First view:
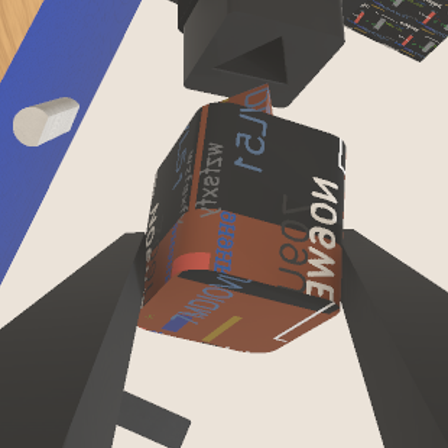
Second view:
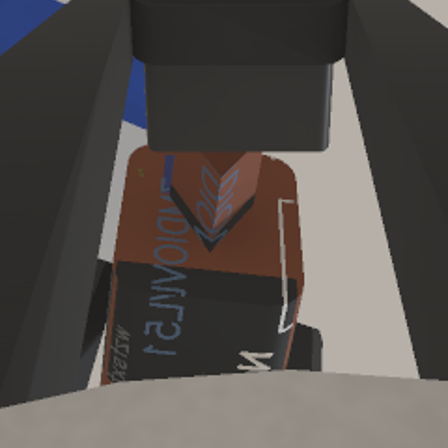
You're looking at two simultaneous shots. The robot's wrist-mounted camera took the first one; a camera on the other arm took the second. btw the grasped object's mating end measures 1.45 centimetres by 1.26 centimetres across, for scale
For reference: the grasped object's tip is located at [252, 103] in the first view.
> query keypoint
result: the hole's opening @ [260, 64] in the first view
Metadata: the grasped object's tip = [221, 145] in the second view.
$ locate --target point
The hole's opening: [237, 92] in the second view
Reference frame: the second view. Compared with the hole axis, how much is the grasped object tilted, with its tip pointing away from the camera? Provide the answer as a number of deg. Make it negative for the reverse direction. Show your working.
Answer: Tip at [221, 145]
30 mm back along its center line: [200, 284]
If it were straight, that would be at [222, 283]
The difference has a component of 1.4 px toward the camera
At about 4.32 px/mm, that's 1.4 / 4.32 = 0.3 mm
Its rear end leans asin(0.3 / 30) = 1° that way, so its tip points away from the camera
Answer: 1

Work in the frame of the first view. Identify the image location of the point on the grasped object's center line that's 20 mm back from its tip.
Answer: [243, 186]

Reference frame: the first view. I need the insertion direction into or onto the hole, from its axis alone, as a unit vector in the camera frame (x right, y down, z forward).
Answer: [0.00, -0.92, 0.40]

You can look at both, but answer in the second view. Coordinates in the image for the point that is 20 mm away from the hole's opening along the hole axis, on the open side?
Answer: [236, 192]

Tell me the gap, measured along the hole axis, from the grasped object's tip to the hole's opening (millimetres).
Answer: 10.3 mm

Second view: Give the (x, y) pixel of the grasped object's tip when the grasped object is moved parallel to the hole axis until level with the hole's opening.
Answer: [221, 92]

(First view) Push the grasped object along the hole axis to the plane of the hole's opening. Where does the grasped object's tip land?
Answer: [250, 62]
